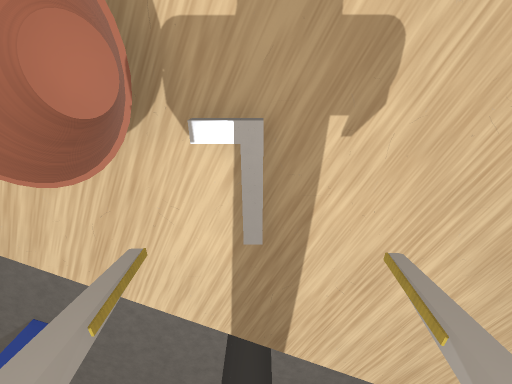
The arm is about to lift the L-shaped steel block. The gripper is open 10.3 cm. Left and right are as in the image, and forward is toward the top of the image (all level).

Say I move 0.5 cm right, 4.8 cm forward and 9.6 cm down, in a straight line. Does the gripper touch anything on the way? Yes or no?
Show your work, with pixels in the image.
Path of the gripper's tip: (264, 253) to (271, 111)
Height above the table: 10.6 cm to 0.9 cm
Nothing is in the way.
Answer: No

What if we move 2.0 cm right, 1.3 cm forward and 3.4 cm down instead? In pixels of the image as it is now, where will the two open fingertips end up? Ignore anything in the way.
(206, 191) and (397, 194)

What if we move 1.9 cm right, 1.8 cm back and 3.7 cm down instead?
(210, 236) and (380, 239)

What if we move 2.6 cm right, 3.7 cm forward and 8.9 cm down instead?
(228, 127) and (374, 128)
